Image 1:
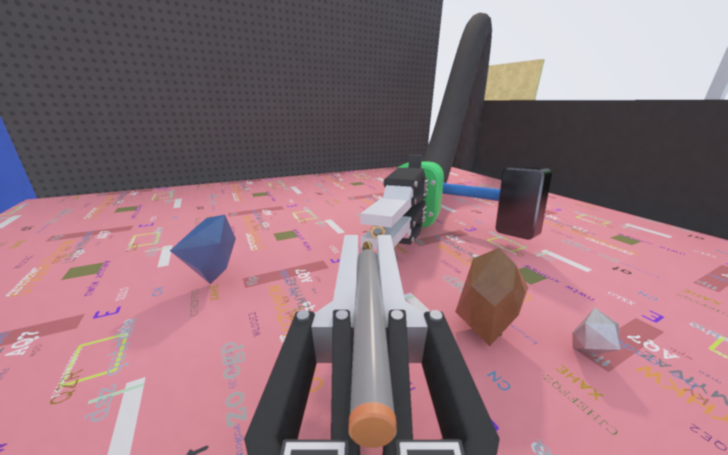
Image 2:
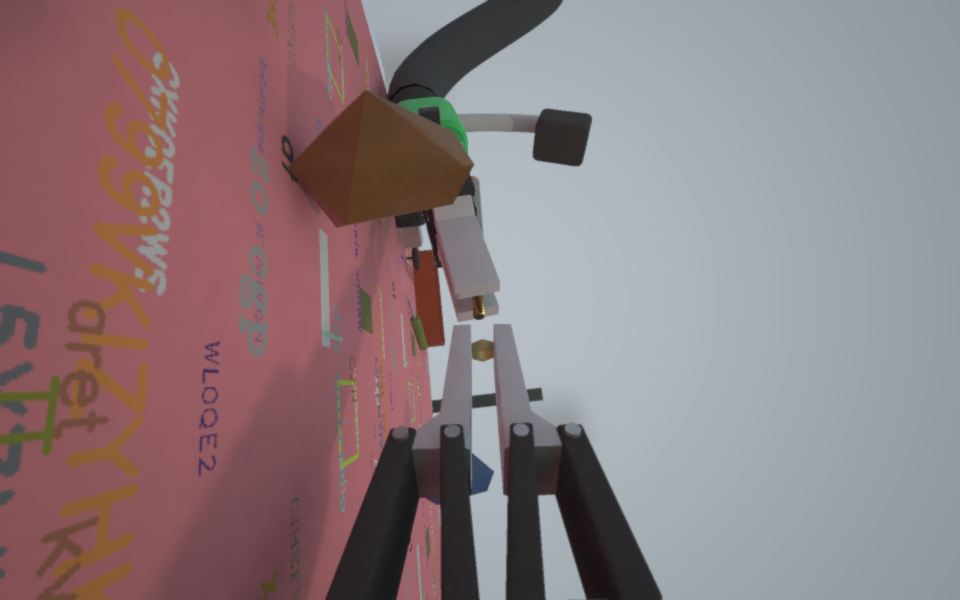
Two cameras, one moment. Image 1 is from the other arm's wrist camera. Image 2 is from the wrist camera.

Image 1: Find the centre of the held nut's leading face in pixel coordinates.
[377, 232]
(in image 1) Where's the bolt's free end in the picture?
[367, 245]
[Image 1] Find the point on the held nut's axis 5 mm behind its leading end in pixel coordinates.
[377, 229]
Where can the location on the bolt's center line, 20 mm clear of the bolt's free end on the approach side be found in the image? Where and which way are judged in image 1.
[367, 233]
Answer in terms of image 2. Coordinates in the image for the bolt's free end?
[478, 316]
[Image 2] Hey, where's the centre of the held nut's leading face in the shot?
[482, 345]
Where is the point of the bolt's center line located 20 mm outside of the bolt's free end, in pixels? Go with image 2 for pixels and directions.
[480, 351]
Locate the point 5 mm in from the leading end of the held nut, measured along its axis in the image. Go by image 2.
[483, 355]
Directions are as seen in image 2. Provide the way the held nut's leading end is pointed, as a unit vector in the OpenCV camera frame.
[-0.08, -0.76, 0.64]
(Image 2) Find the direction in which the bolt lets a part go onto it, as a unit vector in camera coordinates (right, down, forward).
[-0.05, -0.77, 0.64]
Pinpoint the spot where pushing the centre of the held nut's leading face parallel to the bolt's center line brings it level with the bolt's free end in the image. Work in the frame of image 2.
[479, 307]
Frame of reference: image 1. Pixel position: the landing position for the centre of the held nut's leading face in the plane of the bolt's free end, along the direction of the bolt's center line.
[379, 244]
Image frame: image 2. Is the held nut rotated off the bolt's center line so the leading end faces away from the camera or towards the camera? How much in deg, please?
0°
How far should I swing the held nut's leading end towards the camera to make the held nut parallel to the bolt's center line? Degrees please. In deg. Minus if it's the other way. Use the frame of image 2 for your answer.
0
